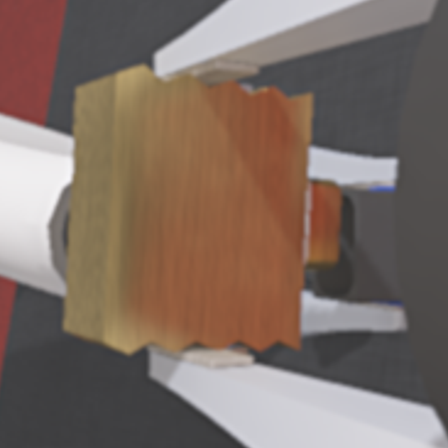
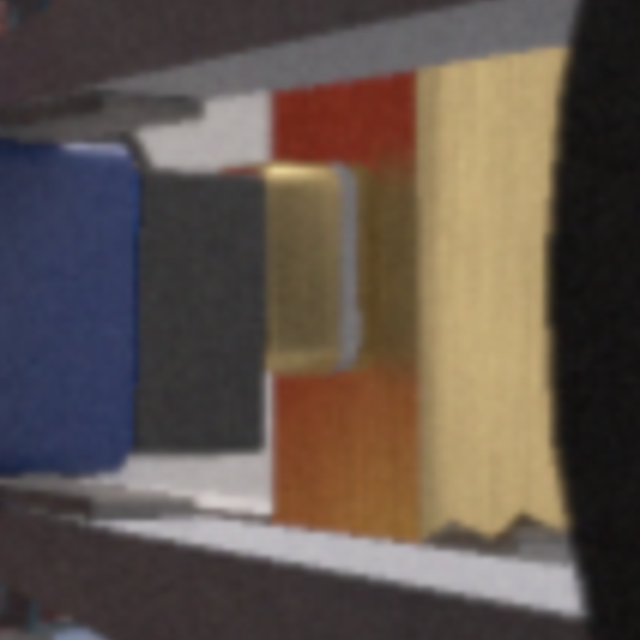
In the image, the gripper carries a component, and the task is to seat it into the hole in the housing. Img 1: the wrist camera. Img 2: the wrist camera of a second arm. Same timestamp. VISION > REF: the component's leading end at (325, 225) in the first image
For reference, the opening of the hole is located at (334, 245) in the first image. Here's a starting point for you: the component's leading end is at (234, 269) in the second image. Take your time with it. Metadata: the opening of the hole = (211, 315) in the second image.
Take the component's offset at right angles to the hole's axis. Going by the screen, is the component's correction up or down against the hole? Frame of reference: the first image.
The correction is down on the screen.
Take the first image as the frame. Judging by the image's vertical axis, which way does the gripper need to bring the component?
Down
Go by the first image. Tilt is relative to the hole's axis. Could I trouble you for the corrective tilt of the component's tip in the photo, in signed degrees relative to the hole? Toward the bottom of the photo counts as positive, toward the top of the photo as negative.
-2°
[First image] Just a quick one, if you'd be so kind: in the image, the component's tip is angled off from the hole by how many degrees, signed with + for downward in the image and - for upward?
+2°
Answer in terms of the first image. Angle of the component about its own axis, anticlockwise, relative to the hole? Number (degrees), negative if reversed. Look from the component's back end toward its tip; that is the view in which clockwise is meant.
0
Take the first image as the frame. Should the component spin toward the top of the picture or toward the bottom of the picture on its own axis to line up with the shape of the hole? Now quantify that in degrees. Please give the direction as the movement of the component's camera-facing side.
0 degrees
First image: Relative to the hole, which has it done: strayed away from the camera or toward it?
toward
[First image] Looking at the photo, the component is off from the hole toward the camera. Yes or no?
Yes
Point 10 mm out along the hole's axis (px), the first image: (301, 245)
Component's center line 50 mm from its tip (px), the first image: (133, 211)
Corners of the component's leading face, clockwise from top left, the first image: (314, 183), (342, 181), (337, 269), (309, 267)
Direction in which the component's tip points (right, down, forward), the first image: [0.88, 0.04, 0.47]
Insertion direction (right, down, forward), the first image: [0.88, 0.01, 0.47]
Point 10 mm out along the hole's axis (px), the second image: (288, 317)
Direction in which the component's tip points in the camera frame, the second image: [-0.85, 0.02, -0.53]
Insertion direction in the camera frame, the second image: [-0.85, -0.02, -0.53]
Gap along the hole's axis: 4.5 mm
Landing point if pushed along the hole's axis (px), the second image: (199, 267)
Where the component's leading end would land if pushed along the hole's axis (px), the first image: (340, 225)
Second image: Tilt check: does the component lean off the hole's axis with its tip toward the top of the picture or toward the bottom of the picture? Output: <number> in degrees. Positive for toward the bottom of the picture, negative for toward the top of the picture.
2
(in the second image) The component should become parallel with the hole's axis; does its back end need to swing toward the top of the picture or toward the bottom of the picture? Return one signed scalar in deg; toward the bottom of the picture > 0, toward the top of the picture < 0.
2
